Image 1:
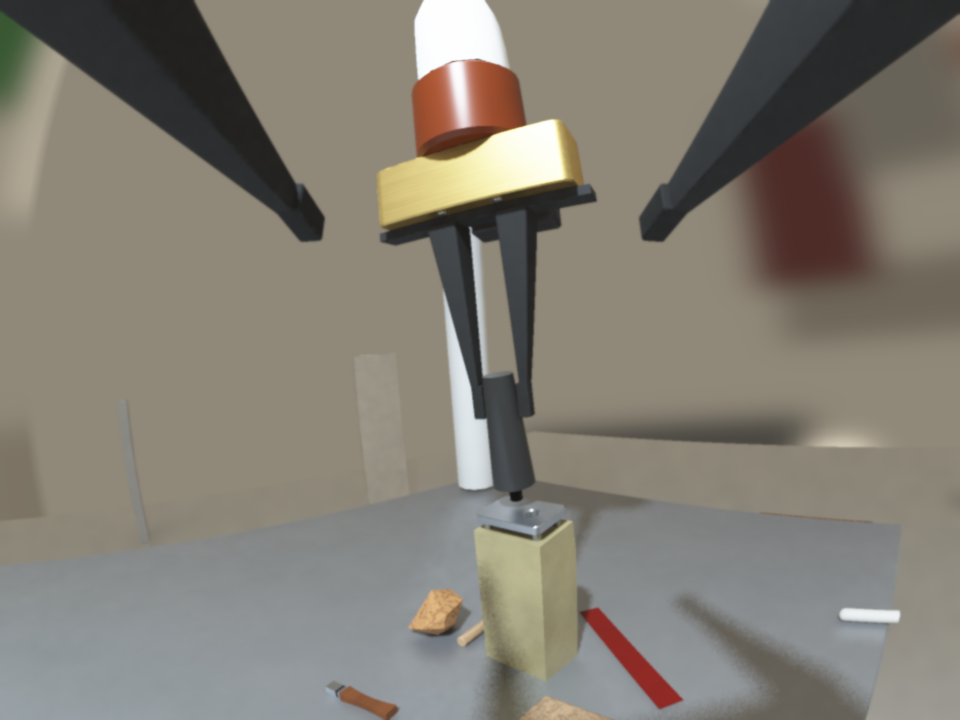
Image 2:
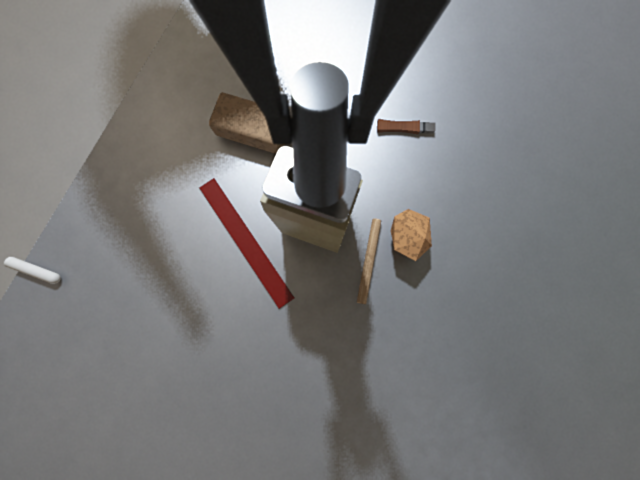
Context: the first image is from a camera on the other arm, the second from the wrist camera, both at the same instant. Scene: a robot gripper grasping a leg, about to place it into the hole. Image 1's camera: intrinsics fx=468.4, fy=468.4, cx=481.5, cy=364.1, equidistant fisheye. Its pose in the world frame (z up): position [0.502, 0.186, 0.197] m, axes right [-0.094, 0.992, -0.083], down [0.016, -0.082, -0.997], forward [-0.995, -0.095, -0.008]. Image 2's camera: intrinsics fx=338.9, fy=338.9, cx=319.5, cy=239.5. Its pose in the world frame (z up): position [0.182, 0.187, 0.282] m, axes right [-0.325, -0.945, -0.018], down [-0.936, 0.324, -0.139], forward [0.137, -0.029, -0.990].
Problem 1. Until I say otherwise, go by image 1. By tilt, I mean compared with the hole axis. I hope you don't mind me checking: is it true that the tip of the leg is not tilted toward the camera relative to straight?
Yes
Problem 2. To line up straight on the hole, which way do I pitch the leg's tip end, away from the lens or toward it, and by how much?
Toward the lens, 2°
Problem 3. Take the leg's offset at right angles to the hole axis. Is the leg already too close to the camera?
No
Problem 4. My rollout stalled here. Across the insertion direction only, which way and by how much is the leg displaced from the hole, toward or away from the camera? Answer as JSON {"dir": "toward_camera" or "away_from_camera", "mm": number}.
{"dir": "away_from_camera", "mm": 15.5}
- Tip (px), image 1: x=516, y=499
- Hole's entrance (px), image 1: x=531, y=513
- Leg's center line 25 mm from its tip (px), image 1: x=510, y=461
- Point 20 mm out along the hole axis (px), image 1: x=526, y=481
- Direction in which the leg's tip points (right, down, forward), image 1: [0.16, 0.98, 0.13]
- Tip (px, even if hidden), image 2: x=319, y=192
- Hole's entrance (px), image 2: x=296, y=174
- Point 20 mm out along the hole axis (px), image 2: x=294, y=156
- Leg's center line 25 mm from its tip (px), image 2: x=319, y=169
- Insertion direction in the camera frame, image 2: [-0.03, 0.26, 0.97]
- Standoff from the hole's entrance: 3.7 mm
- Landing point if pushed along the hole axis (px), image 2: x=319, y=195
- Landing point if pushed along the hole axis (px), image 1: x=517, y=504
